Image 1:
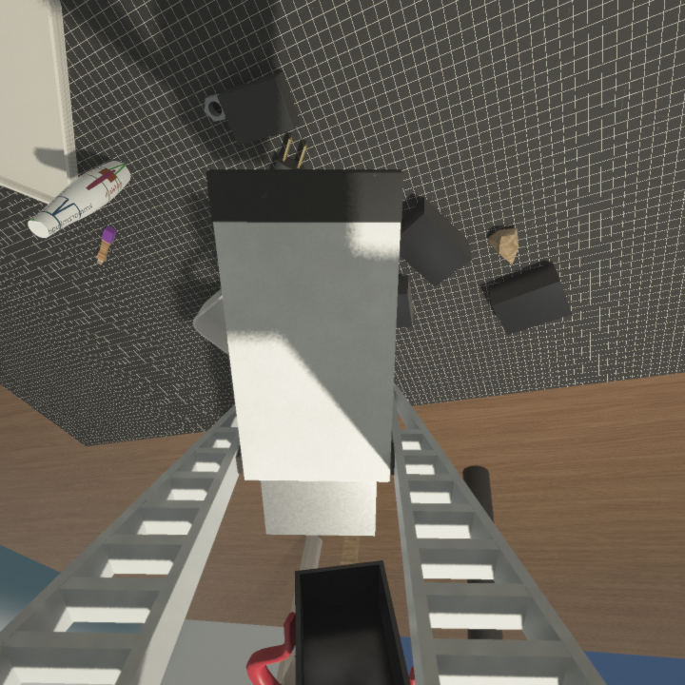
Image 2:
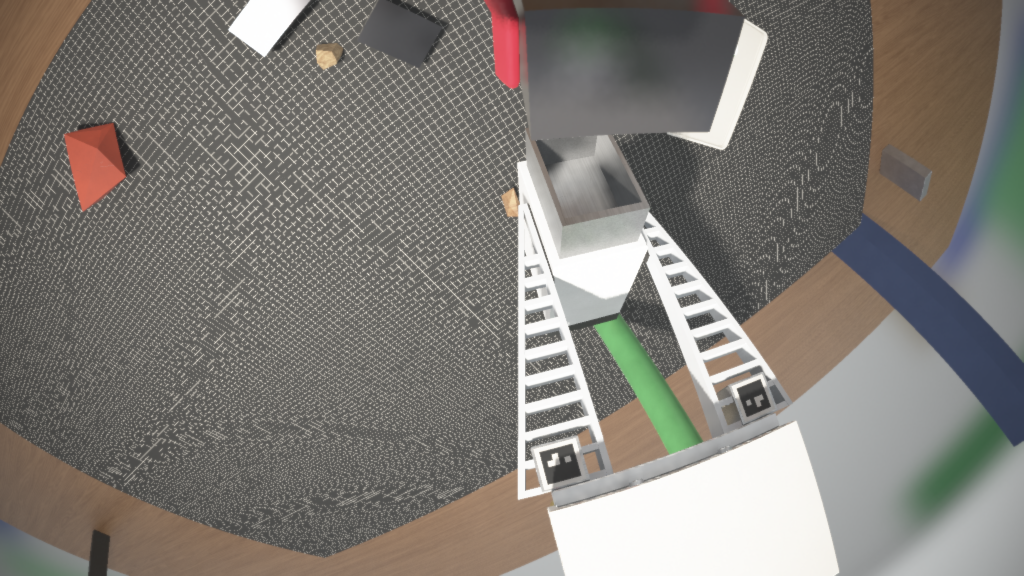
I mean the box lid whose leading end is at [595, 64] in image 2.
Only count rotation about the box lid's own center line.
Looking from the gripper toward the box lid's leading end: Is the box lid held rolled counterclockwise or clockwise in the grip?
clockwise

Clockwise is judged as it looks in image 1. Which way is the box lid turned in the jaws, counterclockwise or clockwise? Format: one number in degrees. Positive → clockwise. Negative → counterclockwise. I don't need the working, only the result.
-30

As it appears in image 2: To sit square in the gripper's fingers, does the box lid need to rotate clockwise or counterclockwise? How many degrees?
counterclockwise, 30°
